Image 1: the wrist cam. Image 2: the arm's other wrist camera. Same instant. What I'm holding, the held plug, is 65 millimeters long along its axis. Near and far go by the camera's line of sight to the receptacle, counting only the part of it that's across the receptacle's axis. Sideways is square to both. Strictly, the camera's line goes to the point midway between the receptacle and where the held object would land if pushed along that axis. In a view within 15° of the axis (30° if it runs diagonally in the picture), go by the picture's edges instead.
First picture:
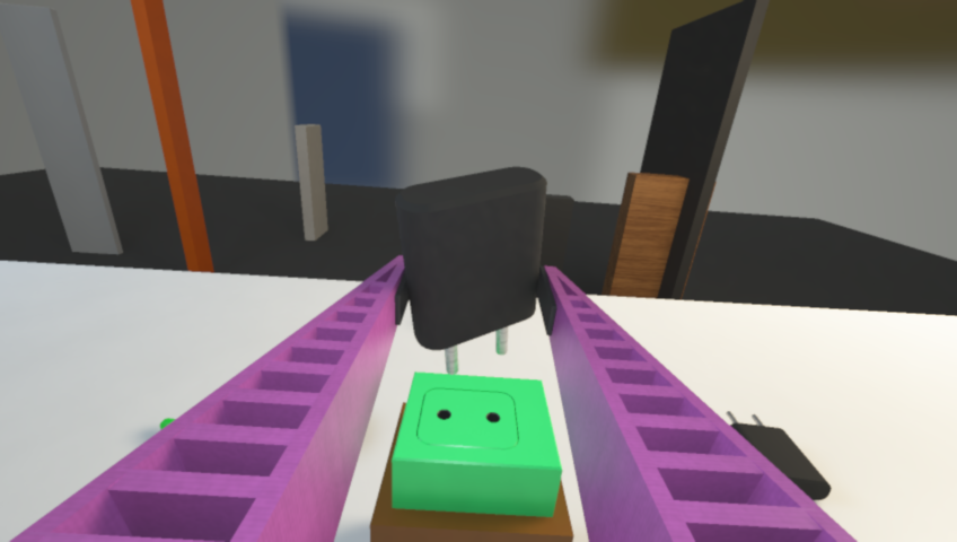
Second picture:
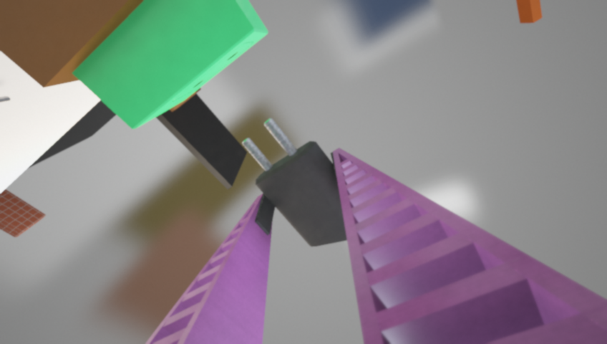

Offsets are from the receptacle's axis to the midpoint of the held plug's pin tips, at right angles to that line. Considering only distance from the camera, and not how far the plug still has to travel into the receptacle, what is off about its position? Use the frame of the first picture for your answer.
It is too close to the camera
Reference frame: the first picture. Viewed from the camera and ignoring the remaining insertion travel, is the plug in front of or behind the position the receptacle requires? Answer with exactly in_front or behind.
in_front
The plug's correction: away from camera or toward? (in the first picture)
Away from the camera.
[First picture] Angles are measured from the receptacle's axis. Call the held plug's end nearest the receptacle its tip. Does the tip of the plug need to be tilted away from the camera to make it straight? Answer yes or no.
no
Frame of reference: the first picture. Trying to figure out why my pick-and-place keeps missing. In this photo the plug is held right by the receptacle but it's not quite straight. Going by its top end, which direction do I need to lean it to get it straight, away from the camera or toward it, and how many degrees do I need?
Away from the camera, 12°
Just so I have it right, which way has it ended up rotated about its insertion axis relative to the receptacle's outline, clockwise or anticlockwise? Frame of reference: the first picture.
Anticlockwise
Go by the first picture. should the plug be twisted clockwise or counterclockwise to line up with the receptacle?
clockwise
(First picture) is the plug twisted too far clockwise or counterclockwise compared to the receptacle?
counterclockwise
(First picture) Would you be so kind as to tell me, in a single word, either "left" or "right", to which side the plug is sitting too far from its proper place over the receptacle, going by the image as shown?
right
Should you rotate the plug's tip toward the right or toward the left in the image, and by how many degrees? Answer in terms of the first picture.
Toward the left, 4°
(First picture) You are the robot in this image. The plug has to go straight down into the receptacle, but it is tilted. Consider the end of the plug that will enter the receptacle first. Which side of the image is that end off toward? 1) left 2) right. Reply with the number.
2
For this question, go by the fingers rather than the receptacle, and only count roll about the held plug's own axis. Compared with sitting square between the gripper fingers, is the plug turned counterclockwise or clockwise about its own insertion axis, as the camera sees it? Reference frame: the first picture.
Counterclockwise
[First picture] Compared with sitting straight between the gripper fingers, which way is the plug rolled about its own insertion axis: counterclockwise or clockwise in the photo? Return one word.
counterclockwise
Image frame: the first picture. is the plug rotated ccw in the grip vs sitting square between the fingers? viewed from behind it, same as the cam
yes
